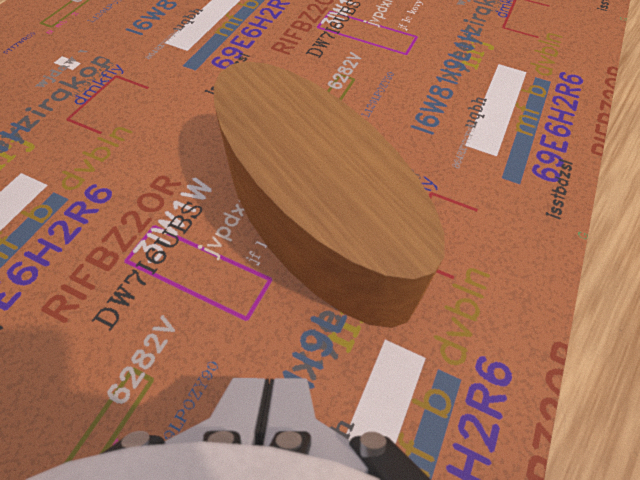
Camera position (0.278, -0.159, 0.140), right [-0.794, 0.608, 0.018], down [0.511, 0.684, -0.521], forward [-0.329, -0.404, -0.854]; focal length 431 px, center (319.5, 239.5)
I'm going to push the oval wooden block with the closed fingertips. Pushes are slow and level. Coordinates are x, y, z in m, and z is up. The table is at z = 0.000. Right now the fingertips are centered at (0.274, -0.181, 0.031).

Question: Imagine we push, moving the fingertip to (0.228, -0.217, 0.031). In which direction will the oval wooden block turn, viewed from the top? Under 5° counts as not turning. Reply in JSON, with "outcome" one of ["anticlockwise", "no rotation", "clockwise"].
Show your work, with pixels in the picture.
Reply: The push goes from (270, 406) to (327, 214).
In the picture, it goes mostly up.
The center of mass is at (315, 188). Projected to the push's height, it's at (316, 166).
The push's line passes right of the center of mass.
Pushing up, right of the center of mass, turns it counterclockwise.
Answer: {"outcome": "anticlockwise"}
